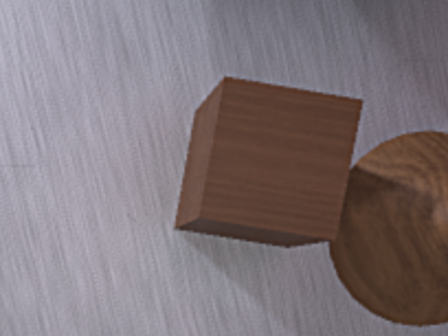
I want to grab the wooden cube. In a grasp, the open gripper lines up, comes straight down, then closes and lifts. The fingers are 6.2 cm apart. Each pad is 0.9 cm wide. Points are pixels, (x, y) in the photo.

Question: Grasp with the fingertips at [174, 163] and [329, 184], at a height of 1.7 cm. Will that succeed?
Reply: Yes.
